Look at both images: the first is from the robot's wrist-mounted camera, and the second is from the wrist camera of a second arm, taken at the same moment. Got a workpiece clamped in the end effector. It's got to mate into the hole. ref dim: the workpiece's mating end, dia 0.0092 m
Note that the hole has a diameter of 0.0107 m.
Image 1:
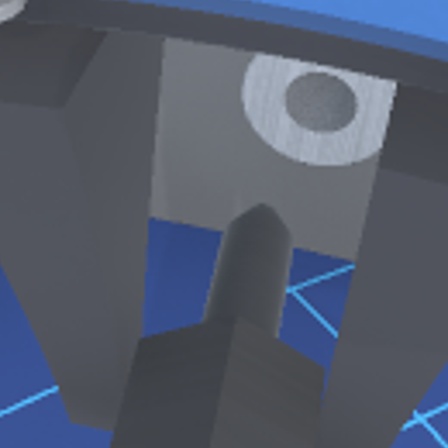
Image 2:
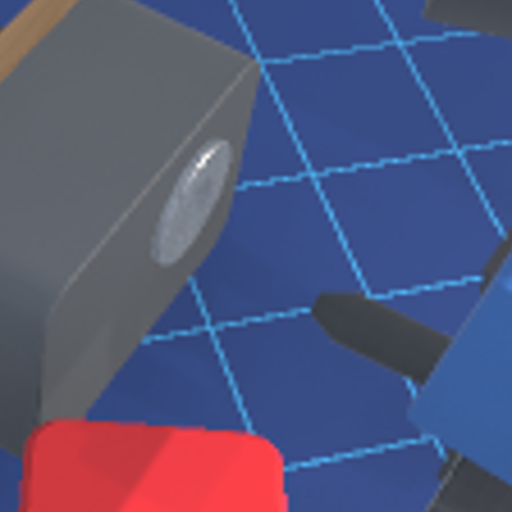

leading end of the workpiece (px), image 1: (263, 215)
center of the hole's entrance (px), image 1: (320, 103)
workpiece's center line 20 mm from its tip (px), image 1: (242, 318)
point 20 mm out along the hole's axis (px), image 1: (300, 174)
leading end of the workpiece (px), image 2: (315, 302)
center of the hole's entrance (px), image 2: (197, 205)
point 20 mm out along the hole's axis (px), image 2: (301, 258)
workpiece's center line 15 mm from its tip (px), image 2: (398, 342)
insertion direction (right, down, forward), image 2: [-0.85, -0.47, 0.24]
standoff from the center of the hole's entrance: 25 mm
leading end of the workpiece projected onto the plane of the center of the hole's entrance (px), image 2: (183, 234)
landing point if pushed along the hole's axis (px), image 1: (293, 121)
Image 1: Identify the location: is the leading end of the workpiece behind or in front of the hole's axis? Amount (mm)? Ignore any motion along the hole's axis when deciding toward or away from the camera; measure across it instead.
5 mm behind
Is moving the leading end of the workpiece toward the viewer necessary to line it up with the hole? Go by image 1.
yes
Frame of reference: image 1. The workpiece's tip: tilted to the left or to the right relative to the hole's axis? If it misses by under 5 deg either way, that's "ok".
ok
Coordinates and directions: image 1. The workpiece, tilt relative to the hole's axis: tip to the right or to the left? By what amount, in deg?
3 deg left
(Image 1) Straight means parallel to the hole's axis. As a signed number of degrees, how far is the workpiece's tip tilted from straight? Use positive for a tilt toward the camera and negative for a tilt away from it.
+2°
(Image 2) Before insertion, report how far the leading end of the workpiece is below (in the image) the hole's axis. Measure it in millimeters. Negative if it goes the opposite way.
+5
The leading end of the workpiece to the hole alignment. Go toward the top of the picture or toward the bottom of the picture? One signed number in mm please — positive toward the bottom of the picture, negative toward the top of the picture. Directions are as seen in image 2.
-5
